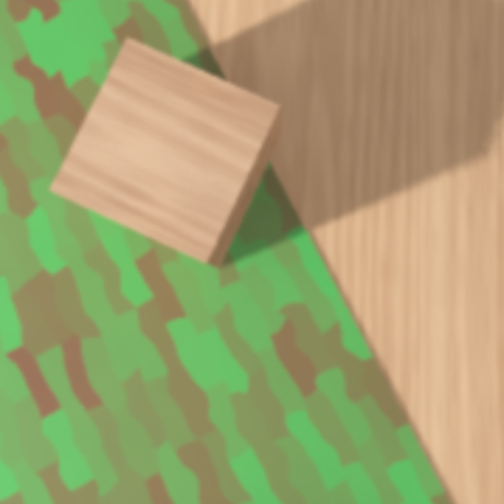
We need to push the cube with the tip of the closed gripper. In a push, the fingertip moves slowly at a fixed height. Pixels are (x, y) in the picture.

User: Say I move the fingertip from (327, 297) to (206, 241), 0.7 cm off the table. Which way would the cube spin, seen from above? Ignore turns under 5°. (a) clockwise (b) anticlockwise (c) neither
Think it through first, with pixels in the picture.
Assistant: In the picture, it goes mostly left.
The center of mass is at (175, 159). Projected to the push's height, it's at (182, 167).
The push's line passes below the center of mass.
Pushing left, below the center of mass, turns it clockwise.
Answer: a
